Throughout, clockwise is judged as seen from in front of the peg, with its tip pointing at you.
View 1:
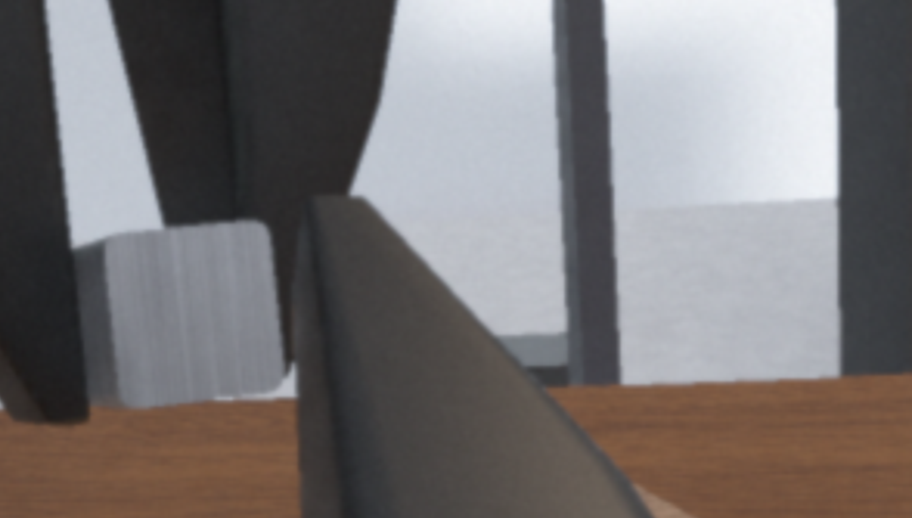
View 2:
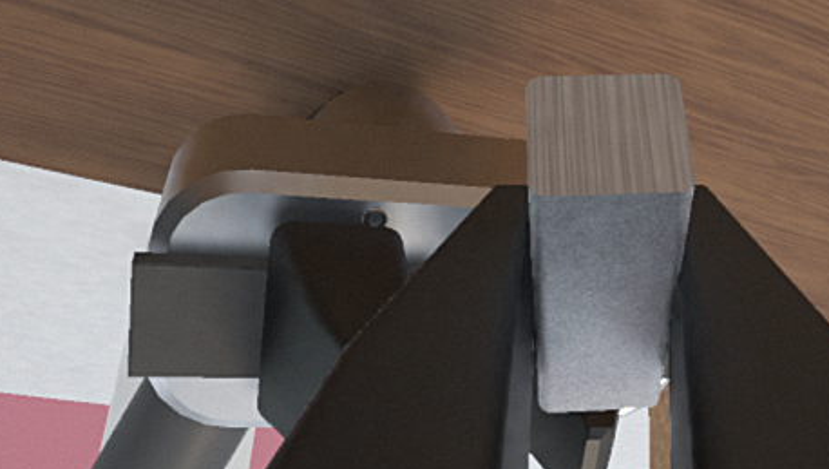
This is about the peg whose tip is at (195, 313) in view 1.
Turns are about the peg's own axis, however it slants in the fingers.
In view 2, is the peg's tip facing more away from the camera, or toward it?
Away
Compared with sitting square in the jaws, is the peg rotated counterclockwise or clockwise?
Clockwise
